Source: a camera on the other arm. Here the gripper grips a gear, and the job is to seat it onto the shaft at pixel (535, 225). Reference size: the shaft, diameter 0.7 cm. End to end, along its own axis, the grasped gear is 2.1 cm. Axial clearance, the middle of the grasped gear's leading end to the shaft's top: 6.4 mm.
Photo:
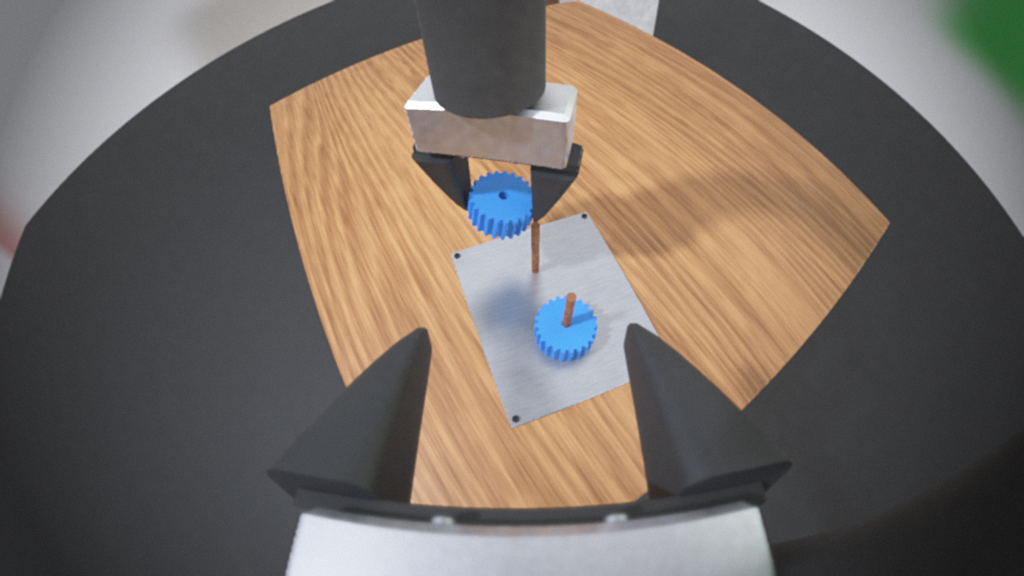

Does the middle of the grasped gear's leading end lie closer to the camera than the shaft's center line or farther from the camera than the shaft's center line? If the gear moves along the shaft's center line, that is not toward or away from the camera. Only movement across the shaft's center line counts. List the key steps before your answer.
Lower end at [499, 212], shaft at [535, 225]
Gap along the axis ≈ 6.4 mm
Pushed straight on, it lands at [500, 218]
Its miss has a component of 9.1 px farther from the camera
Scale that way ≈ 0.99 px/mm
Offset = 9.1 / 0.99 = 9.2 mm
So: farther
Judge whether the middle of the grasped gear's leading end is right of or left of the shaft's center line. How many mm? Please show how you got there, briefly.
Lower end at [499, 212], shaft at [535, 225]
Gap along the axis ≈ 6.4 mm
Pushed straight on, it lands at [500, 218]
Its miss has a component of 34.7 px left
Scale that way ≈ 1.29 px/mm
Offset = 34.7 / 1.29 = 26.9 mm
So: left, 26.9 mm
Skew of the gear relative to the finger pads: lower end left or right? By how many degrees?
left, 12°
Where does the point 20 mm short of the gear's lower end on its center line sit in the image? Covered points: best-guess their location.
[503, 196]
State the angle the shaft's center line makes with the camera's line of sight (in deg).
39°
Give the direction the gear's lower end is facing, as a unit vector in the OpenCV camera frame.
[-0.15, 0.44, 0.89]
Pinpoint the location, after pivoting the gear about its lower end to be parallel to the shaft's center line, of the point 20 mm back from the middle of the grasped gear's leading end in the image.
[497, 195]
